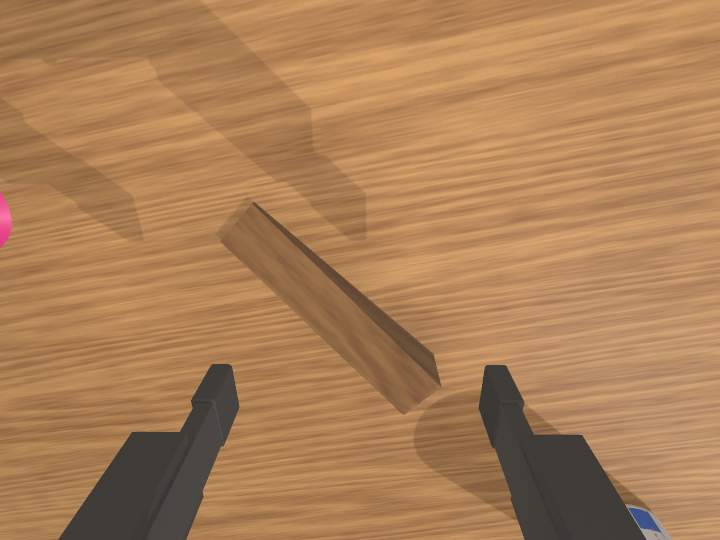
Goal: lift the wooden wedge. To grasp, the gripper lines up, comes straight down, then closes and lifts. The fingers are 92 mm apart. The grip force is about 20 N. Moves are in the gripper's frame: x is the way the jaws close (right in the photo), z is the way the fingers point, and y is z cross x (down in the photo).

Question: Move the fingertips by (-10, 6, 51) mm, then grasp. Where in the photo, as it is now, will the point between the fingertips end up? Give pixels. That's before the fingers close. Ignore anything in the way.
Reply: (341, 325)

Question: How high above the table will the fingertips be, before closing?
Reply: 6 mm

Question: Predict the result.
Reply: It's held firmly, and lifts cleanly.
